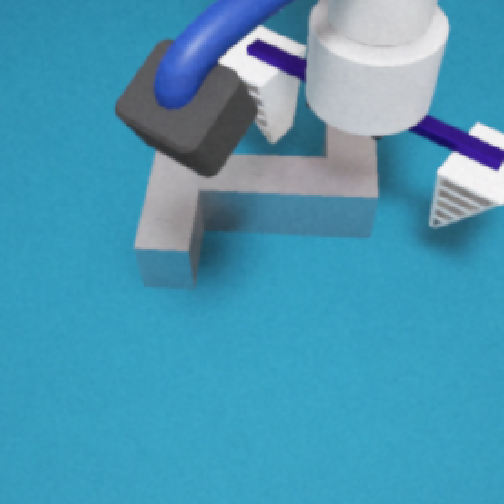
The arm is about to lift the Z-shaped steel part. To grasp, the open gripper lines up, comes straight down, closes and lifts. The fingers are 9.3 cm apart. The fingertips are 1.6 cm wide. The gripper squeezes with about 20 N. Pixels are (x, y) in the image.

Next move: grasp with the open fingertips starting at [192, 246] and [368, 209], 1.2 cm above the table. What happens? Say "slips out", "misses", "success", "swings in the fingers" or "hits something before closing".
hits something before closing
